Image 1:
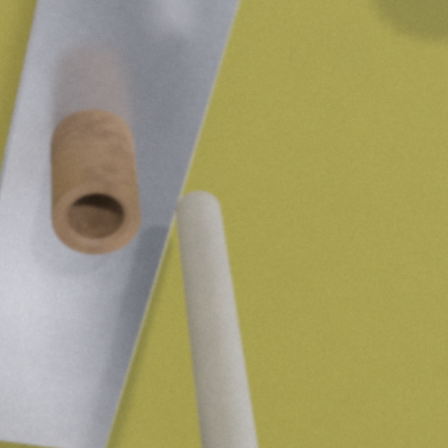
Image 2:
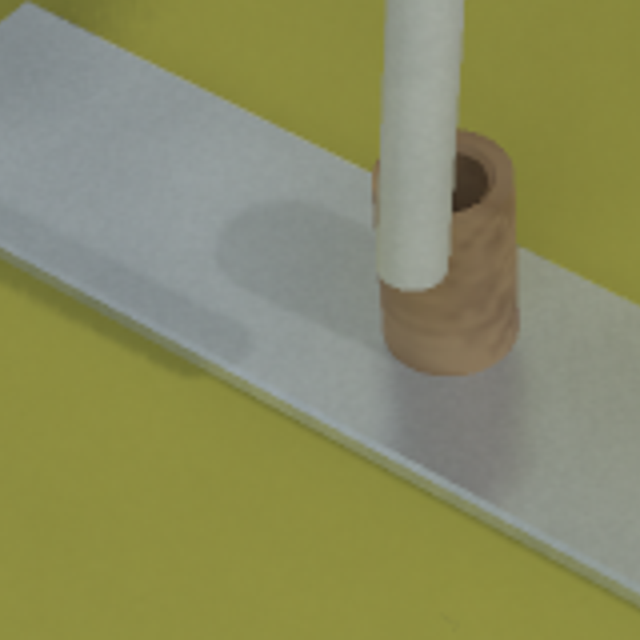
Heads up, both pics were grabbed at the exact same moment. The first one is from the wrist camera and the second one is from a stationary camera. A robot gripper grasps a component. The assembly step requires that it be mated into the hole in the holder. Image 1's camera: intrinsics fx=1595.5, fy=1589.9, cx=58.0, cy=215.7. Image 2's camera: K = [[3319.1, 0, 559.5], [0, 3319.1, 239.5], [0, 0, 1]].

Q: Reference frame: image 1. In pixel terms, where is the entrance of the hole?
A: (96, 219)
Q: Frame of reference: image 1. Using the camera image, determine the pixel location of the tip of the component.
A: (197, 210)
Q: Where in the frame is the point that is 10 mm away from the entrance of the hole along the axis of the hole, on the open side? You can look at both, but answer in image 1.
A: (98, 261)
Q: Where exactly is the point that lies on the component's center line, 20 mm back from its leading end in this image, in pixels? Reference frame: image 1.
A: (208, 289)
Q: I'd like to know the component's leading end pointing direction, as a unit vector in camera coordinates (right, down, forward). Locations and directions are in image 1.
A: [0.00, -0.52, 0.85]
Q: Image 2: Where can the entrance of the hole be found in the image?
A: (443, 176)
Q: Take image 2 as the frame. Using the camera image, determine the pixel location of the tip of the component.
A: (411, 264)
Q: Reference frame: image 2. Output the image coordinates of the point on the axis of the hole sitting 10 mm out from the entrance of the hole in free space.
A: (438, 95)
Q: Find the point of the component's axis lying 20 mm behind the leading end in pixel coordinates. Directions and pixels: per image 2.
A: (420, 97)
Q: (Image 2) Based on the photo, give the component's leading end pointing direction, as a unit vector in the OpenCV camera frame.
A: [-0.07, 0.70, 0.71]
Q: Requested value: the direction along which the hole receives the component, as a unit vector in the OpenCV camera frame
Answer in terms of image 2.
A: [0.01, 0.71, 0.70]
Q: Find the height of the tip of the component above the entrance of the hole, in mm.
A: 3.5
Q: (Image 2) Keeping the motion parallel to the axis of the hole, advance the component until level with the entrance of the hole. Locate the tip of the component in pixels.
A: (413, 292)
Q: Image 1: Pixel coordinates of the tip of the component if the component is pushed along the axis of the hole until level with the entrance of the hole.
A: (195, 196)
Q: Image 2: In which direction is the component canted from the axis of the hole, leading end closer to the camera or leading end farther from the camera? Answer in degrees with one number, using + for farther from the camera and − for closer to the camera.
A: 1
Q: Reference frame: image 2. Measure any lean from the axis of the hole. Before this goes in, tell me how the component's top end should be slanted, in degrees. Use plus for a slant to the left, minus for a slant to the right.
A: +5°
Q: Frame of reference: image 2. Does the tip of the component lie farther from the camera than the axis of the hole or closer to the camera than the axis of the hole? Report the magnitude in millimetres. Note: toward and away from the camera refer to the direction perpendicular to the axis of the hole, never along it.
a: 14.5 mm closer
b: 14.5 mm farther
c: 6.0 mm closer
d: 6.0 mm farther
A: a
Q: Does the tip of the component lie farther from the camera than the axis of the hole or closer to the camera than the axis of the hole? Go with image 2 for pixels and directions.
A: Closer
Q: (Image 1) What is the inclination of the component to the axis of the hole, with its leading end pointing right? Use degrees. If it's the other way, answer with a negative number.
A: 0
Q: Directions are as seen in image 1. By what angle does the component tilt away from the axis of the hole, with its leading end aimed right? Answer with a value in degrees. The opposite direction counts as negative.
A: 0
